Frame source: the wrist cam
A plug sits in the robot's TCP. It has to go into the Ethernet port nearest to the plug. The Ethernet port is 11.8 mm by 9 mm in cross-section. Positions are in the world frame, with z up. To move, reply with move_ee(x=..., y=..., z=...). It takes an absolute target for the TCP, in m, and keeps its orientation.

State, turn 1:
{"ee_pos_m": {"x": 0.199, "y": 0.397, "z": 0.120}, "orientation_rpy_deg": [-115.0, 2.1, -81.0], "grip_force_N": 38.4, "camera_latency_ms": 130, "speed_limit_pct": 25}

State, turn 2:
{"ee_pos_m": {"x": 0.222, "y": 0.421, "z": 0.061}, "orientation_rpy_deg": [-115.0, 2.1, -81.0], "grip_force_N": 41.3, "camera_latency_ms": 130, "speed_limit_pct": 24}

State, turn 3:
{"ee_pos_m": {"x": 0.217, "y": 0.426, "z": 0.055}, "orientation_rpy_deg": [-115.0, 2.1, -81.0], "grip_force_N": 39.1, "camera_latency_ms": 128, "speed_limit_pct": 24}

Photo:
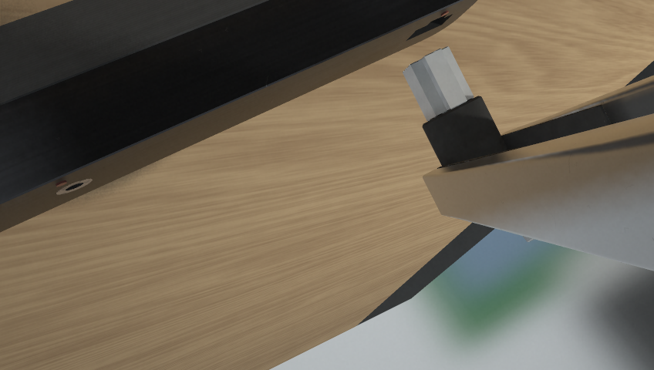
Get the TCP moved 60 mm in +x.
move_ee(x=0.277, y=0.426, z=0.055)
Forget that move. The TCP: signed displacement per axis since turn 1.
{"x": 0.018, "y": 0.029, "z": -0.065}
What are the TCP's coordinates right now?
{"x": 0.217, "y": 0.426, "z": 0.055}
